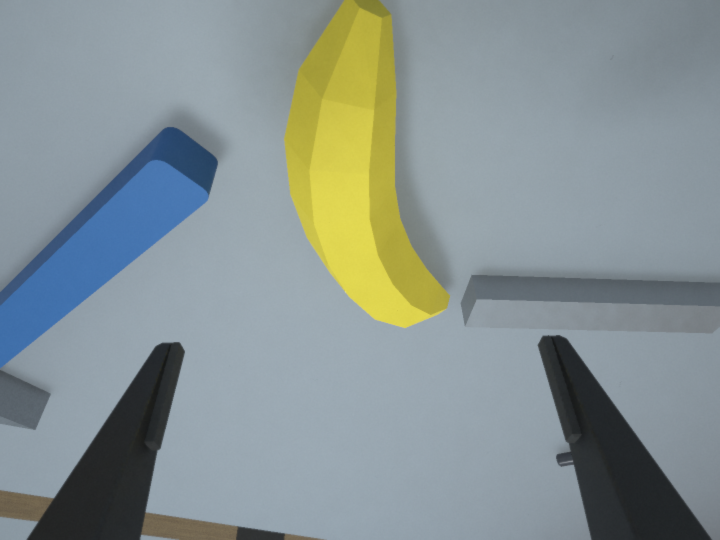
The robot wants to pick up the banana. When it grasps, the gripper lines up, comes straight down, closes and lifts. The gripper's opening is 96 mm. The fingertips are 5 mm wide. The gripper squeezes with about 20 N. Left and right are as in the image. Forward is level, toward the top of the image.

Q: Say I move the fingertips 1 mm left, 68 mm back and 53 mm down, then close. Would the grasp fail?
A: Yes

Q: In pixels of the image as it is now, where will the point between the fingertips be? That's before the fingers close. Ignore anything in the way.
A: [357, 320]

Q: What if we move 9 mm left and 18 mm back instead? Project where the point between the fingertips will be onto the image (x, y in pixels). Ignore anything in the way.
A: [329, 374]

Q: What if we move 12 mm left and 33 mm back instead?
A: [323, 396]

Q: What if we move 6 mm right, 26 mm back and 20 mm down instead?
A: [377, 332]

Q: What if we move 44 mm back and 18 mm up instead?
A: [361, 466]
